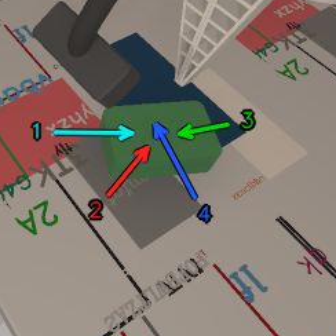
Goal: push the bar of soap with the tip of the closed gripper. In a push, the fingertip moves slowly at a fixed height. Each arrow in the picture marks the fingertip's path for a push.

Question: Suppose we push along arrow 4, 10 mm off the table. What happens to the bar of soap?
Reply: It slides, and turns counterclockwise by about 35° (seen from above).
